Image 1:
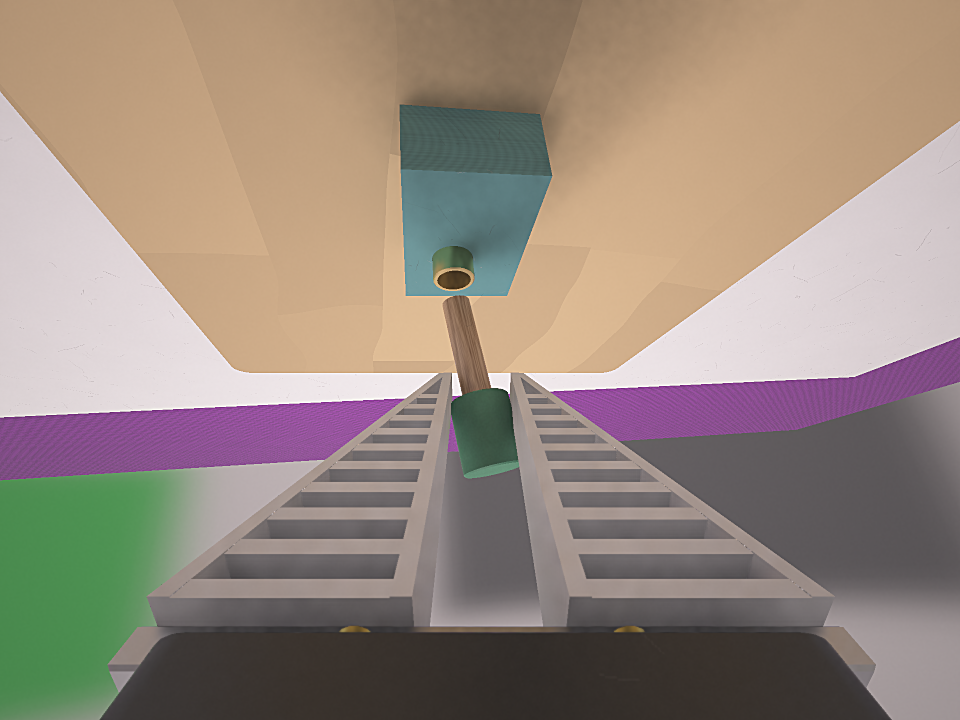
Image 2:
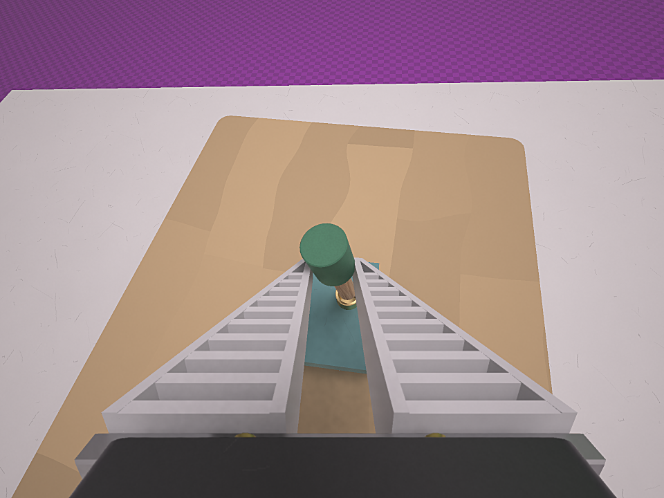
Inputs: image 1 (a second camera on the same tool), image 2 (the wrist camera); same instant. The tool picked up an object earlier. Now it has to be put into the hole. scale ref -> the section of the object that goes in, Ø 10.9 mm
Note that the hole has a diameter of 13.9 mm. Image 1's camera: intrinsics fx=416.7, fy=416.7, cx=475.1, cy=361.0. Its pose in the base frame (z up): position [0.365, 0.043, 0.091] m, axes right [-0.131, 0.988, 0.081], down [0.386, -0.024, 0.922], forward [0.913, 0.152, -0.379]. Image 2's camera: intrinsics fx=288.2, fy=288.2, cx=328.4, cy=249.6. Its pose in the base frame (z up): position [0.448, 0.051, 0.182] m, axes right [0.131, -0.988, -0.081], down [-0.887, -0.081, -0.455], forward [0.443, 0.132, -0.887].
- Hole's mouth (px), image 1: (454, 280)
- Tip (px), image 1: (455, 303)
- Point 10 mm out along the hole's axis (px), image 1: (455, 301)
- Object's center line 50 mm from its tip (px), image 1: (484, 424)
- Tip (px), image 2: (347, 291)
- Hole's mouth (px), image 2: (348, 293)
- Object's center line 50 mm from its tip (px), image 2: (330, 259)
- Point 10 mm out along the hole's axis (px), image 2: (347, 288)
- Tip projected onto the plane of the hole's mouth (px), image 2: (348, 297)
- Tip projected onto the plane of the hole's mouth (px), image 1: (453, 275)
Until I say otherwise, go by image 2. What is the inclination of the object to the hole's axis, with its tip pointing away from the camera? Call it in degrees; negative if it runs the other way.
0
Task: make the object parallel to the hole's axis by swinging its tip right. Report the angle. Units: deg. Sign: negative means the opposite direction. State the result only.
-8
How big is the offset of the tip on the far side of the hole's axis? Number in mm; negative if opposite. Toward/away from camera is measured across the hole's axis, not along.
-3.2
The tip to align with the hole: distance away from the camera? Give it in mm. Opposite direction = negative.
3.2
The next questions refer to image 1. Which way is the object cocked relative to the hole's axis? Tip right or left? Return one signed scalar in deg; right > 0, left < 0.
-8
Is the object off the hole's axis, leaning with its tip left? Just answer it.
Yes
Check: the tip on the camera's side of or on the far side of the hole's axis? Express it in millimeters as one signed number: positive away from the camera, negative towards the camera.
-3.2
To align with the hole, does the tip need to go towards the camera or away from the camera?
Away
